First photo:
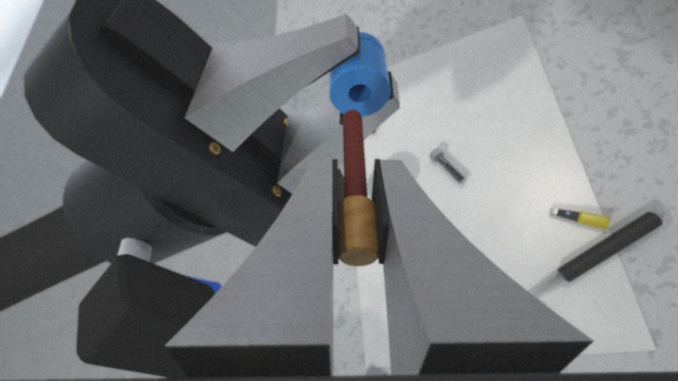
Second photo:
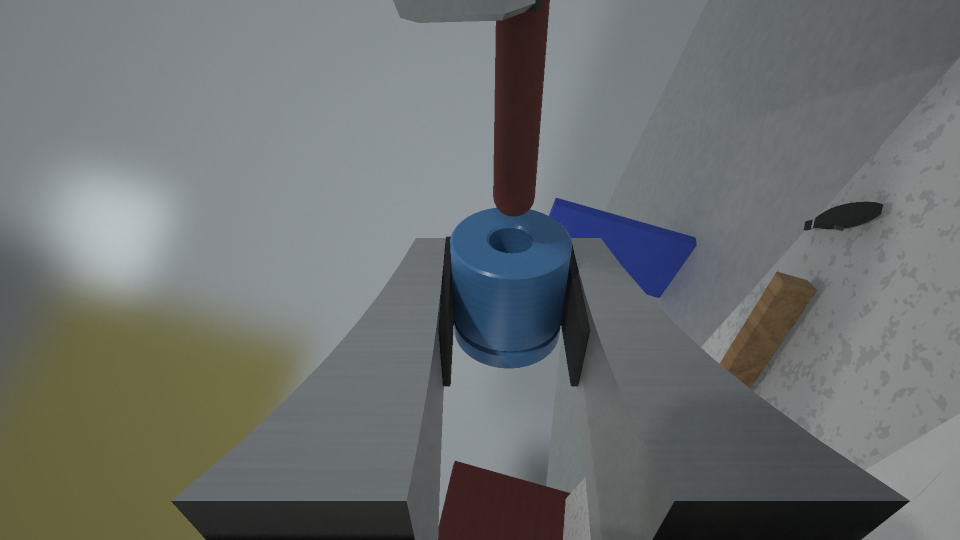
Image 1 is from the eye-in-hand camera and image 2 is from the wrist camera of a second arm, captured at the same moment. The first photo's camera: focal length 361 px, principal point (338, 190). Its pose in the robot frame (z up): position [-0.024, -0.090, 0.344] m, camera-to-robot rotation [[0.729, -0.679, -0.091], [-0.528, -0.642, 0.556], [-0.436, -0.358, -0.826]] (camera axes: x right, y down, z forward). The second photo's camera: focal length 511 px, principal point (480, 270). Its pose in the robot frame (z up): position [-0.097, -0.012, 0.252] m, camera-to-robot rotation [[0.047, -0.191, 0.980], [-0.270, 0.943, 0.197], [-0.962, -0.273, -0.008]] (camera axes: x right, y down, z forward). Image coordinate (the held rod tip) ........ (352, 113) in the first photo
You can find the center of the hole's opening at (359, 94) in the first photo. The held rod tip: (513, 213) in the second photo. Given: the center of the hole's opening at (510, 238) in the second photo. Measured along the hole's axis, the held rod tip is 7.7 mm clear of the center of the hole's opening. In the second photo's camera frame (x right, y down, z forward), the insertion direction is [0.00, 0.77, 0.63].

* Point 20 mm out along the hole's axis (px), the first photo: (362, 133)
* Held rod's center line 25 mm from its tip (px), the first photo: (354, 167)
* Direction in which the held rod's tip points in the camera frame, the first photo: [-0.01, -0.79, 0.61]
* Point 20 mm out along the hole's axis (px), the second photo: (515, 132)
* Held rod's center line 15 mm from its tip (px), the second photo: (517, 125)
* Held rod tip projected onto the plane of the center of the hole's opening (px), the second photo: (511, 250)
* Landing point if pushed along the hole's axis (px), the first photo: (351, 99)
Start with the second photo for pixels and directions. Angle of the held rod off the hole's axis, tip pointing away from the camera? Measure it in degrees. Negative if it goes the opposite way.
0
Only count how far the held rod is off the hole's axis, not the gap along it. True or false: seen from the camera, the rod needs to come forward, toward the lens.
False
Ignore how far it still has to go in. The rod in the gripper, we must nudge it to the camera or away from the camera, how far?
Away from the camera, 3.6 mm.
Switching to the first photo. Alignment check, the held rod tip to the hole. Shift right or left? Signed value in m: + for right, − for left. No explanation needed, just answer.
0.0031
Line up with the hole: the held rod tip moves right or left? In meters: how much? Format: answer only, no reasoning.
0.0031 m right
